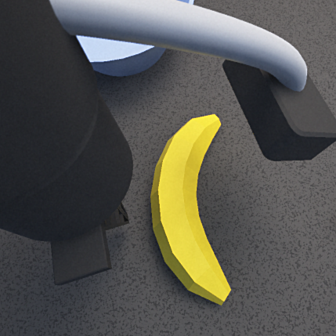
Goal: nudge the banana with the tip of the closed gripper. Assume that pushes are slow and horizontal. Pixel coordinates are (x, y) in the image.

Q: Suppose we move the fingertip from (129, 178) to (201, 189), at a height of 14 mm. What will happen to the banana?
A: It slides, and turns clockwise by about 20° (seen from above).
